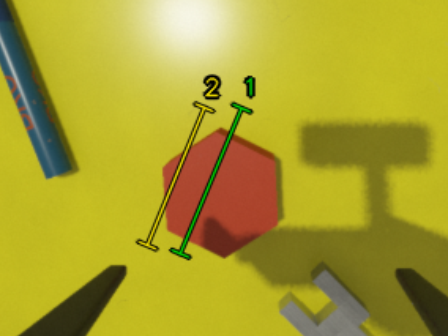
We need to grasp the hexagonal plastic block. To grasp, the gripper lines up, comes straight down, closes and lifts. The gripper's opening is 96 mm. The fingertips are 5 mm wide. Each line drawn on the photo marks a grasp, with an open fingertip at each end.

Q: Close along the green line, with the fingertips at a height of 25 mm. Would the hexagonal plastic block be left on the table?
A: Yes.
